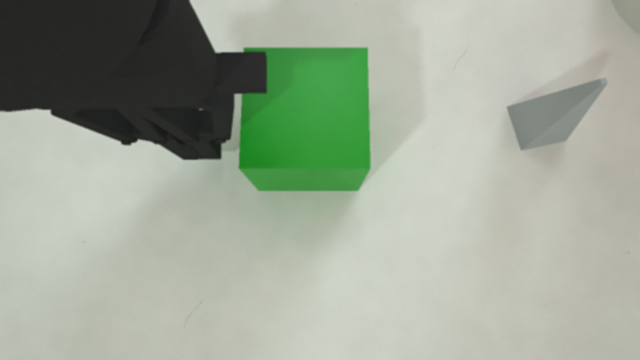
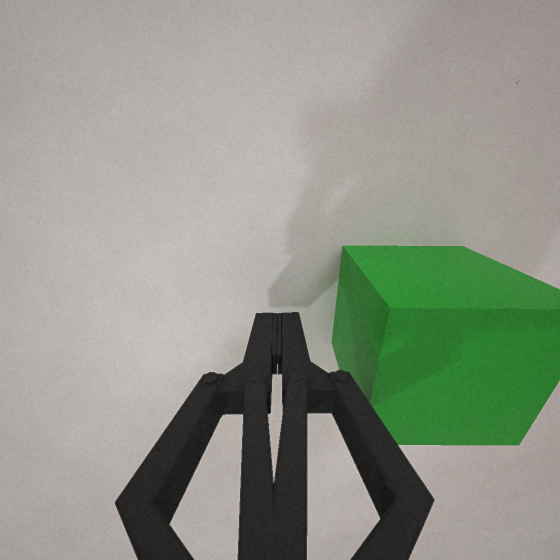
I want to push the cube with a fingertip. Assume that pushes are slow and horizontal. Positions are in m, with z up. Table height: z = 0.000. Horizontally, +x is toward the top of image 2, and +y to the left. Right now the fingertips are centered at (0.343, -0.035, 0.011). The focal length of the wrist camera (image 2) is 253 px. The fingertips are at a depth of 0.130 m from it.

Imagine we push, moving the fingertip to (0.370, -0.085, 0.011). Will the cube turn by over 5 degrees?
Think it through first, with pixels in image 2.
The push goes from (277, 321) to (383, 271).
In image 2, it goes mostly right.
The center of mass is at (418, 332). Projected to the push's height, it's at (400, 309).
The push's line passes above the center of mass.
Pushing right, above the center of mass, turns it clockwise.
Answer: Yes.

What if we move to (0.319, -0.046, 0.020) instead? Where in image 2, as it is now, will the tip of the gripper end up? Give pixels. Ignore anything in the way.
(298, 369)

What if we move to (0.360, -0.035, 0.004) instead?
(277, 285)
